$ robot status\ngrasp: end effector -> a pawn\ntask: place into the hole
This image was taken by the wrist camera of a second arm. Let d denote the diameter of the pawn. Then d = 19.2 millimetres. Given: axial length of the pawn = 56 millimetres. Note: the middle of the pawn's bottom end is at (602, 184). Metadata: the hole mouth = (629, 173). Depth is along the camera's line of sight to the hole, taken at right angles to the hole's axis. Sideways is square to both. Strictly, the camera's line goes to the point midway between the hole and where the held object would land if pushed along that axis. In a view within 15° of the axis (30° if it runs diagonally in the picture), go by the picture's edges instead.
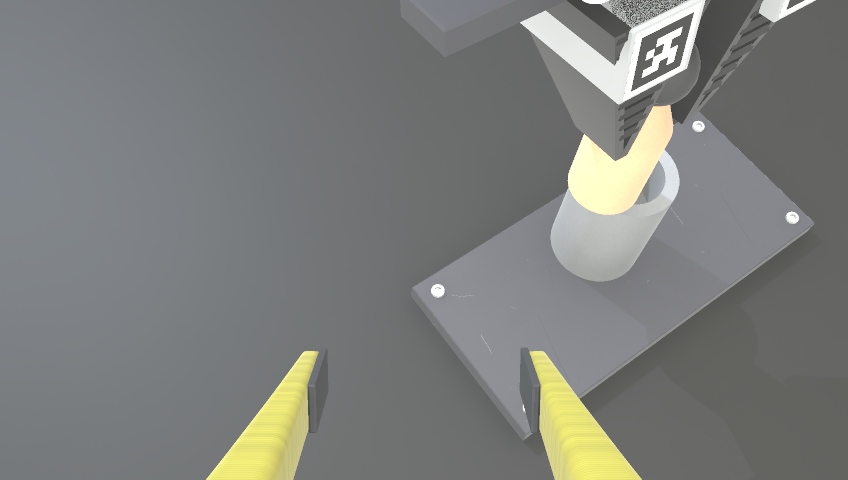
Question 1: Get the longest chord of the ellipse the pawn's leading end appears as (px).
69 px
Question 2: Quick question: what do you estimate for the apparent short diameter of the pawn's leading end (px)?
55 px
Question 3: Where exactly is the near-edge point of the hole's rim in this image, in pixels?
(616, 200)
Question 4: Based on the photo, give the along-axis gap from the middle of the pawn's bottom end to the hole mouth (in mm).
2 mm
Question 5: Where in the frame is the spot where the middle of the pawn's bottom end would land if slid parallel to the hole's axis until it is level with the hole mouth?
(600, 189)
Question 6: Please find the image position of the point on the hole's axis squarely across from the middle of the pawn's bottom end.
(631, 168)
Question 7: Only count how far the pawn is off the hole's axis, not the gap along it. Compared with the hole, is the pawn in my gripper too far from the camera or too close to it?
It's too close to the camera.
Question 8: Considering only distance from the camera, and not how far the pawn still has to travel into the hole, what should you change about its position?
Move it farther from the camera
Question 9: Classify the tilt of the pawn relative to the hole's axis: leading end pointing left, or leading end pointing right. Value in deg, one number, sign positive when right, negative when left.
0
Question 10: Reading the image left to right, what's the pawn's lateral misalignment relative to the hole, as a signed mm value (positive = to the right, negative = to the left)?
-5 mm
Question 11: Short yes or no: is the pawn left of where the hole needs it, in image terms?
Yes
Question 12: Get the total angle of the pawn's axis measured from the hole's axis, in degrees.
0°
